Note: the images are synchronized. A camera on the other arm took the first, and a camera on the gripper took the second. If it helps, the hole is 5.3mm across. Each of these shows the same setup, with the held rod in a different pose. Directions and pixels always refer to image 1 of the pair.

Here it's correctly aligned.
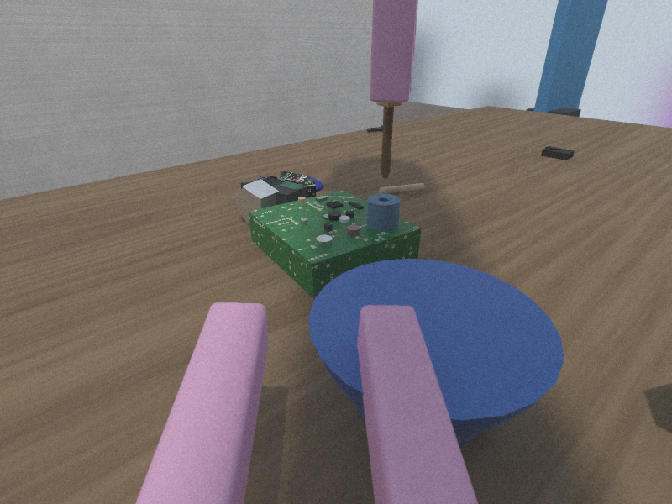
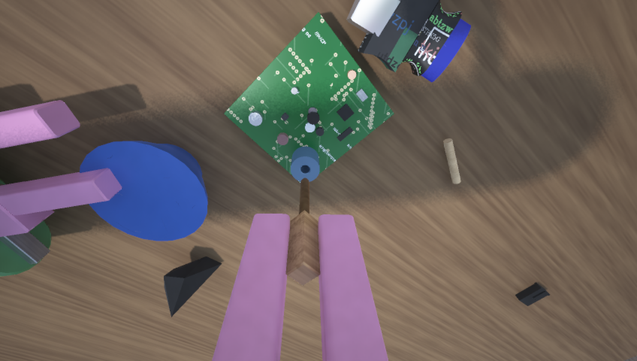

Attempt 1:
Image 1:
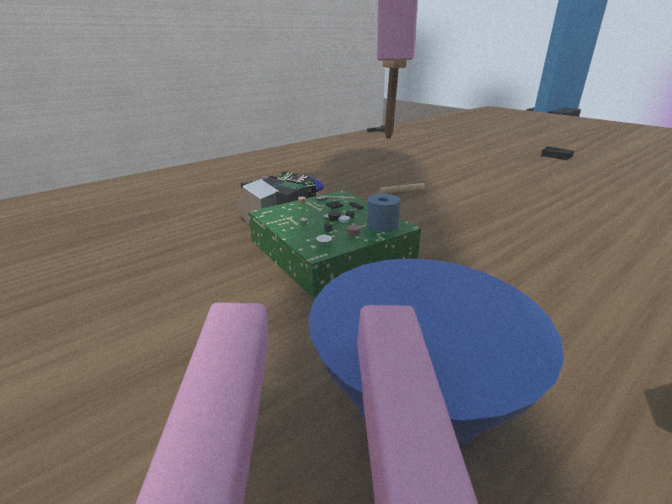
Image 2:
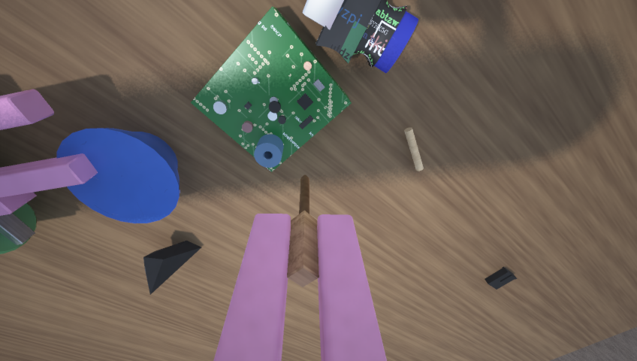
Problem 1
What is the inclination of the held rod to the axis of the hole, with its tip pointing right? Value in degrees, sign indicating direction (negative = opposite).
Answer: -1
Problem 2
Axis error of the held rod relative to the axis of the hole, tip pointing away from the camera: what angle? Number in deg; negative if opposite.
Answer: 0
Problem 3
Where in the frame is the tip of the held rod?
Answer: (388, 138)
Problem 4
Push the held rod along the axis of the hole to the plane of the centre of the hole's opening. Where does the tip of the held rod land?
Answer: (385, 184)

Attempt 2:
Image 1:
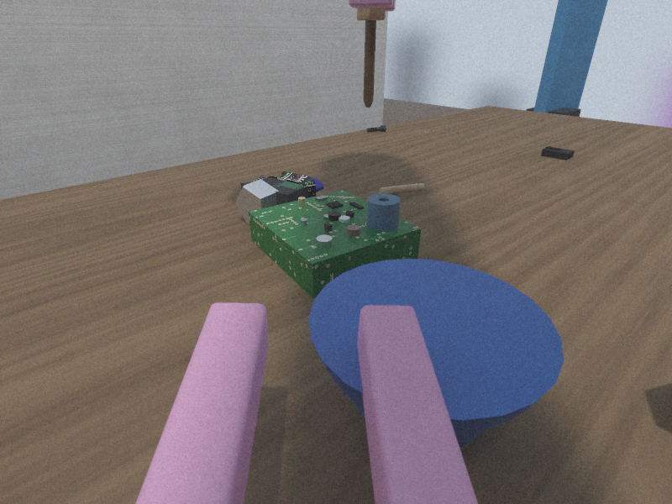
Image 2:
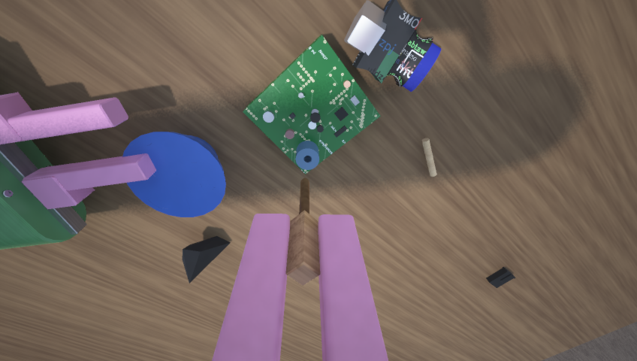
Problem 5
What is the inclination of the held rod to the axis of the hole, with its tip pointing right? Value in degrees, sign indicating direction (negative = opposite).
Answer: 0
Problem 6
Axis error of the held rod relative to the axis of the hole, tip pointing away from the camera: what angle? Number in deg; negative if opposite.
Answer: 0
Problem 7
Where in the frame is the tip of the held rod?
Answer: (368, 106)
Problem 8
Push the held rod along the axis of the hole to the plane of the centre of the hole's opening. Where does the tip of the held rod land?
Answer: (365, 199)

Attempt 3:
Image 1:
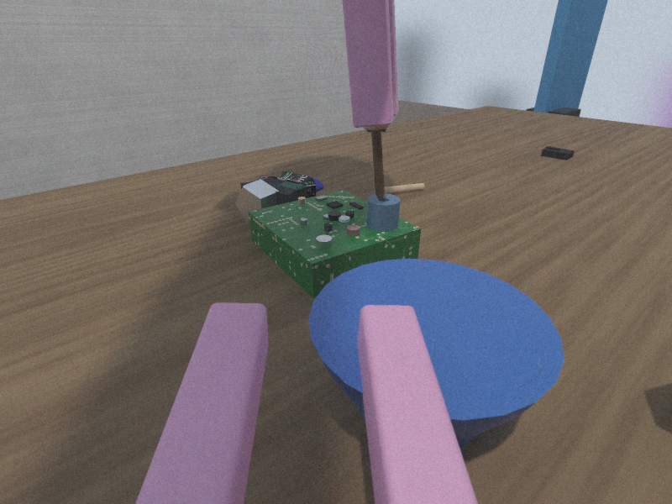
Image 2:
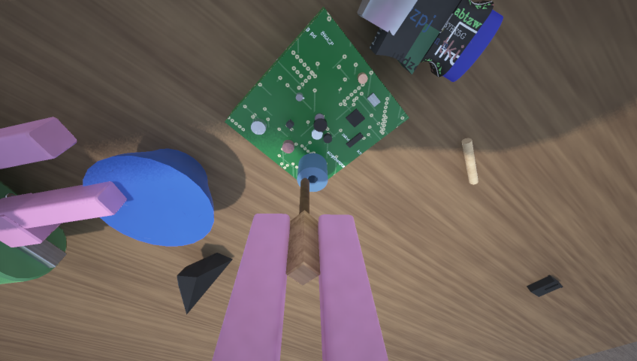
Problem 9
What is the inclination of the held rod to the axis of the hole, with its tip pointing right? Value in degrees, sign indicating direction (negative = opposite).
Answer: 6
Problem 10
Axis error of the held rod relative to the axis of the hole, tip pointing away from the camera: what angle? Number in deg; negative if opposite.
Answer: -2
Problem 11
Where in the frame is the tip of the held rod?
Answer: (380, 198)
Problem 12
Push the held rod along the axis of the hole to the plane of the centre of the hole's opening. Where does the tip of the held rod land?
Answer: (380, 201)
